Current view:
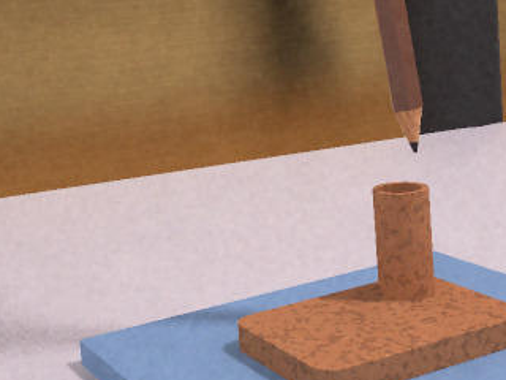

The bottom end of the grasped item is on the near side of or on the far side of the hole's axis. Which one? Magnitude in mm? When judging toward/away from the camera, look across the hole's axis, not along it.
Hard to tell from this view: probably between 7.0 mm to the near side and 3.0 mm to the far side. A closer look or another angle would help.
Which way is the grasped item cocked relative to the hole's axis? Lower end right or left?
Right
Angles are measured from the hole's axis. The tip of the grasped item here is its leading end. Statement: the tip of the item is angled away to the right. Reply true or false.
true
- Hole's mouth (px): (400, 187)
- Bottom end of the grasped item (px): (415, 152)
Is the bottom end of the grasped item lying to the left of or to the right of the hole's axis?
Right
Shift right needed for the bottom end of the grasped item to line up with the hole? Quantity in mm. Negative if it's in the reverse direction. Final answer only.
-5.5
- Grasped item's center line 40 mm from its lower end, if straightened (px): (408, 28)
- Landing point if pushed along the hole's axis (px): (417, 188)
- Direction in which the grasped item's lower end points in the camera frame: [0.19, 0.98, 0.10]
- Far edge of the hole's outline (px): (400, 183)
